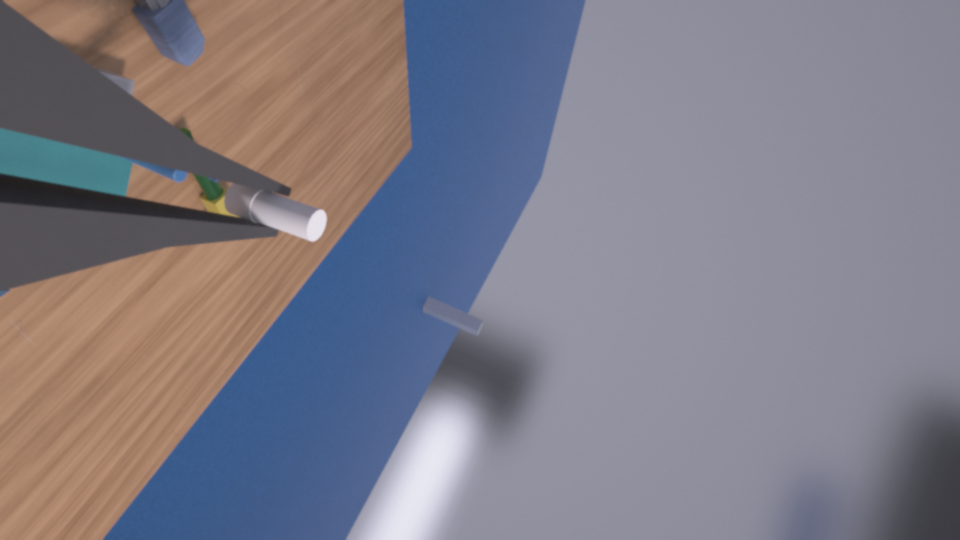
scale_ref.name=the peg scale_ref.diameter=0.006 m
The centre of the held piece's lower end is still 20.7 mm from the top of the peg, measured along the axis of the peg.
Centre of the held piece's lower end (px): [236, 197]
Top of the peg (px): [181, 175]
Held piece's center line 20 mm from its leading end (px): [284, 214]
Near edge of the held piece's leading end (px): [225, 192]
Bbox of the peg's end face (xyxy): [175, 168, 187, 181]
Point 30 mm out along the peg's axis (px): [251, 205]
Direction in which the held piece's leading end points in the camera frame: [-0.93, -0.32, 0.18]
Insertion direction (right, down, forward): [-0.91, -0.38, 0.17]
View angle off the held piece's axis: 53°
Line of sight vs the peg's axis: 48°
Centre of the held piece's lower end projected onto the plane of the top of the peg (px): [189, 177]
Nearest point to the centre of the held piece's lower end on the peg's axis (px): [229, 195]
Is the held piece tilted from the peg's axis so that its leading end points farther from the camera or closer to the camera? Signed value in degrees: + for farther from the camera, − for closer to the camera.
1
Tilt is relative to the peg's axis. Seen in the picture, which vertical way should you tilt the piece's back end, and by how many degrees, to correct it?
Down, 4°
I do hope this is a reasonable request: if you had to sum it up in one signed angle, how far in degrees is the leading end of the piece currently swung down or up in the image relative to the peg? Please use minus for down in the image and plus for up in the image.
-4°
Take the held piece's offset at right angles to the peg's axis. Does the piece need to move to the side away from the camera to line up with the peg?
No
